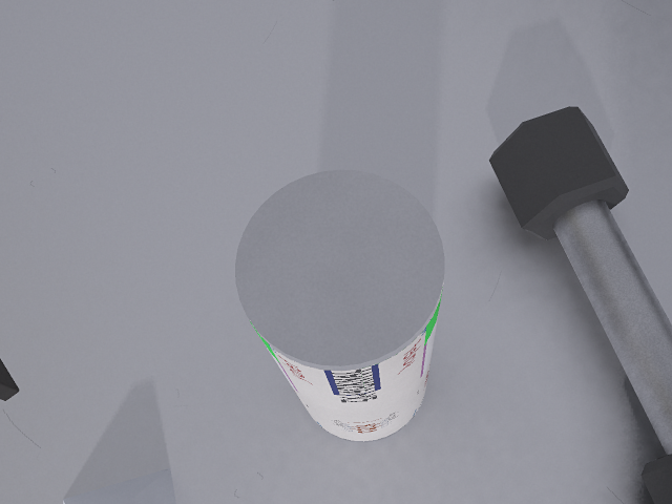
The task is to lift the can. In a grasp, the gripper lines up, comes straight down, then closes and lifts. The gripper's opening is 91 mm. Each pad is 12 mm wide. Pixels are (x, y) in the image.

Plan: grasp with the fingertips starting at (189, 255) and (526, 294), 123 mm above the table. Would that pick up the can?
Yes.
